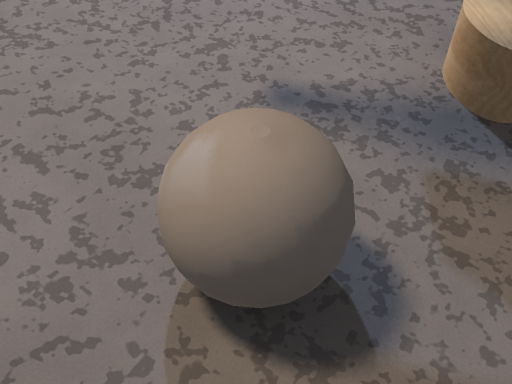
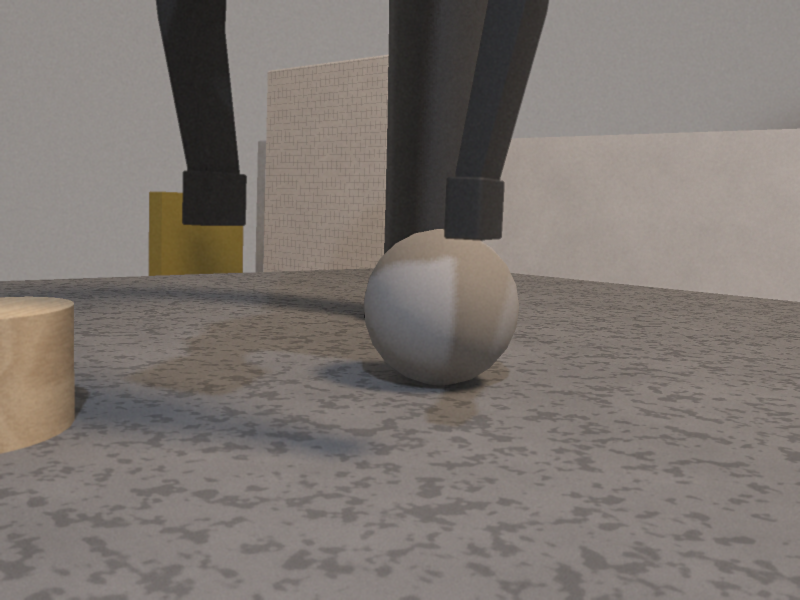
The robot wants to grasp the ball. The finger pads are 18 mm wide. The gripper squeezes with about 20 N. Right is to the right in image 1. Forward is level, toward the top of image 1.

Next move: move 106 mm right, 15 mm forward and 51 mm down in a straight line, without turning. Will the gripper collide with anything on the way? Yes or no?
Yes
